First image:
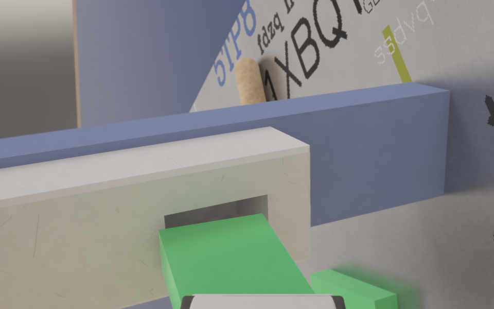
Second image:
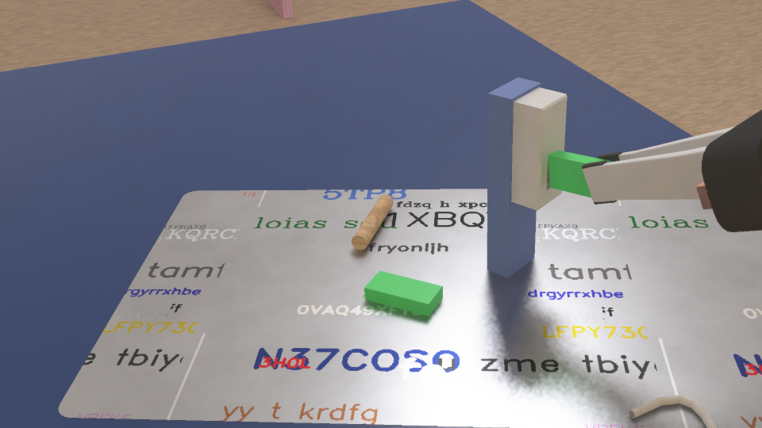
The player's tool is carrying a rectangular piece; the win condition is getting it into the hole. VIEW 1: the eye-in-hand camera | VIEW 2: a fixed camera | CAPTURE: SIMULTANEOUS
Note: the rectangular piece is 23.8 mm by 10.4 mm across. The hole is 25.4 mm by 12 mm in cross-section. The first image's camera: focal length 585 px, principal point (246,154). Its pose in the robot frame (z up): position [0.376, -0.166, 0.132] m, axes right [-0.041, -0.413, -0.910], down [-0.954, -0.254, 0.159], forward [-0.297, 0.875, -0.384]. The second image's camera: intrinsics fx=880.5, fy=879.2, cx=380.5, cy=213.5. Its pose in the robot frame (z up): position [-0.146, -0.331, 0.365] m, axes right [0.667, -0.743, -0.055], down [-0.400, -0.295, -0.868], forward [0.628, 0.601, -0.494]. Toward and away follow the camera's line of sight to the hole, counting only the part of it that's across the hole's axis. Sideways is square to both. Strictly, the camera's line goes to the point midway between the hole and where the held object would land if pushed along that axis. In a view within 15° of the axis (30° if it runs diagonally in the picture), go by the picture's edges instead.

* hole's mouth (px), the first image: (219,228)
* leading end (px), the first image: (212,241)
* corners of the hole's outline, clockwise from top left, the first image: (164,215), (267,194), (269,240), (168,264)
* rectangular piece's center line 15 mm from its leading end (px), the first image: (229,278)
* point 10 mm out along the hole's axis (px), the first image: (236,245)
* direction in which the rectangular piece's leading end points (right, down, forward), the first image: [-0.29, -0.38, 0.88]
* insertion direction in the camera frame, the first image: [-0.41, -0.25, 0.87]
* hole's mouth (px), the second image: (552,170)
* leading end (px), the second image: (553,168)
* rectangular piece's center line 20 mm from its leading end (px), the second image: (578,174)
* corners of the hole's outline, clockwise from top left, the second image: (548,157), (557,150), (556,183), (546,190)
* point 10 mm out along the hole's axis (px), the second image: (564,174)
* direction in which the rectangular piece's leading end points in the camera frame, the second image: [-0.65, -0.22, 0.73]
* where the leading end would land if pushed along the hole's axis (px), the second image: (550,168)
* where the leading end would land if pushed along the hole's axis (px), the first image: (208,237)
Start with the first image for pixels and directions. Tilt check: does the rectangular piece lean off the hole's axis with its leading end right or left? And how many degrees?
right, 10°
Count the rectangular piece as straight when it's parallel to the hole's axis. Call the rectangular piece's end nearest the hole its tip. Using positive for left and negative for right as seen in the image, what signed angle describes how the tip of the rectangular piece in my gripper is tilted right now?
-10°
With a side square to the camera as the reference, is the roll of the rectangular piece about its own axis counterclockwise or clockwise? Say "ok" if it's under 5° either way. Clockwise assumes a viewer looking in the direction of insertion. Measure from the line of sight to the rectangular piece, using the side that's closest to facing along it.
clockwise
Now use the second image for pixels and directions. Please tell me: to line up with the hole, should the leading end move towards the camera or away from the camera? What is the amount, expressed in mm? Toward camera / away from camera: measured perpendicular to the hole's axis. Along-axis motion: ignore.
away, 2.8 mm
